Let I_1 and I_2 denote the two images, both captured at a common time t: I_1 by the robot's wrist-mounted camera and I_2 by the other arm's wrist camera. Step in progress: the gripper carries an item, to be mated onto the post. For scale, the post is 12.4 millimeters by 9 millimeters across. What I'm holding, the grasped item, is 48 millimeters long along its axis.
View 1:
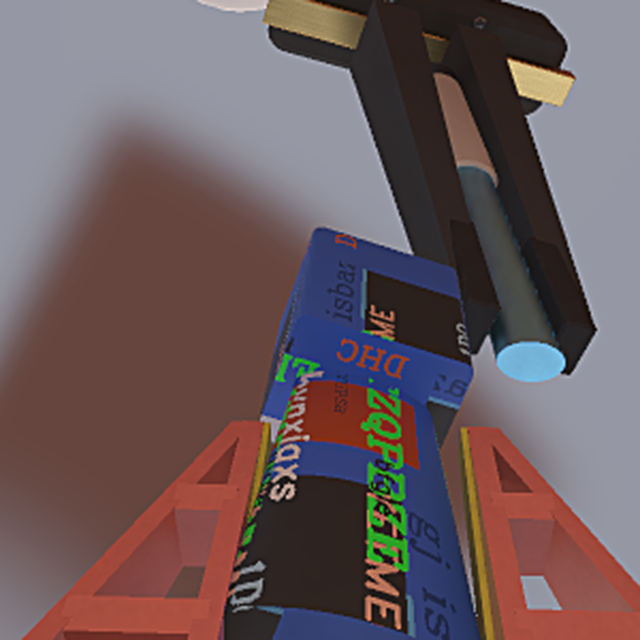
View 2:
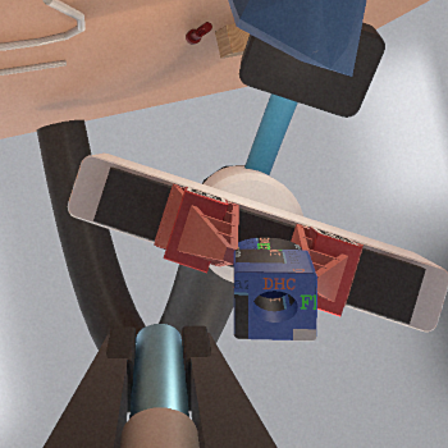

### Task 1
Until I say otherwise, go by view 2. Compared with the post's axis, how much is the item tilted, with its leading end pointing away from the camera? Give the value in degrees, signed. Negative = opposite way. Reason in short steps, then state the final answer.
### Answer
Leading end at (275, 306)
30 mm back along its center line: (269, 269)
If it were straight, that would be at (258, 278)
The difference has a component of 5.7 px toward the camera
At about 3.05 px/mm, that's 5.7 / 3.05 = 1.9 mm
Its tail end leans asin(1.9 / 30) = 4° that way, so its leading end points away from the camera
Answer: 4
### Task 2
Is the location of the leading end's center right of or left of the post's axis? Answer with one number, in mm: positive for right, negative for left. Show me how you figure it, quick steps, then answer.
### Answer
Leading end at (275, 306), post at (158, 339)
Gap along the axis ≈ 2.4 mm
Pushed straight on, it lands at (276, 309)
Its miss has a component of 121.7 px right
Scale that way ≈ 3.62 px/mm
Offset = 121.7 / 3.62 = 33.6 mm
Answer: 33.6
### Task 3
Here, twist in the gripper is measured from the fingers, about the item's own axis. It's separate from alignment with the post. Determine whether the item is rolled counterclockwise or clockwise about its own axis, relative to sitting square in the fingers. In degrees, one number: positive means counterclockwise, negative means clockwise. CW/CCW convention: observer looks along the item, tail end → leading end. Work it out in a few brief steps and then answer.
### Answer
Across its leading end, its midline runs from (233, 305) to (317, 307)
Square in the fingers, that would run from (235, 293) to (315, 320)
So it's rolled about 18° clockwise
Answer: -18
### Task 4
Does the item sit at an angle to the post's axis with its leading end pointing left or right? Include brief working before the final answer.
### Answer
Leading end at (275, 306)
30 mm back along its center line: (269, 269)
If it were straight, that would be at (258, 278)
The difference has a component of 13.1 px right
At about 3.04 px/mm, that's 13.1 / 3.04 = 4.3 mm
Its tail end leans asin(4.3 / 30) = 8° that way, so its leading end points left
Answer: Left
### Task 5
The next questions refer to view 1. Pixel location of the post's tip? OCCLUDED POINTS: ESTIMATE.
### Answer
(531, 362)
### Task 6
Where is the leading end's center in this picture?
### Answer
(367, 299)
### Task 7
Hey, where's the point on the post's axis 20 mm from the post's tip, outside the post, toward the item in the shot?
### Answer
(571, 480)
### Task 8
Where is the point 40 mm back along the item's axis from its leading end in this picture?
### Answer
(357, 566)
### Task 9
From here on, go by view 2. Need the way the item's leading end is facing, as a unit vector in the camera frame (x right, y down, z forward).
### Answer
[-0.09, 0.09, -0.99]
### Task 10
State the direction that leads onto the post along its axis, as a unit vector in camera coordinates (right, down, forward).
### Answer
[0.03, -0.01, -1.00]
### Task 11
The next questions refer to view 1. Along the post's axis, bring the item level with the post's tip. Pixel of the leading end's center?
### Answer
(366, 287)
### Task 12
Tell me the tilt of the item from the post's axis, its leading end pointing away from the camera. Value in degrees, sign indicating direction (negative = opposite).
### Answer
8
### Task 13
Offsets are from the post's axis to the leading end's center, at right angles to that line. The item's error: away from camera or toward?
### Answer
Toward the camera.
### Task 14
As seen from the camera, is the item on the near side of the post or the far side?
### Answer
near
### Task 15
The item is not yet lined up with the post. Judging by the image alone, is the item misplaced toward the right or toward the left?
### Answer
Toward the left
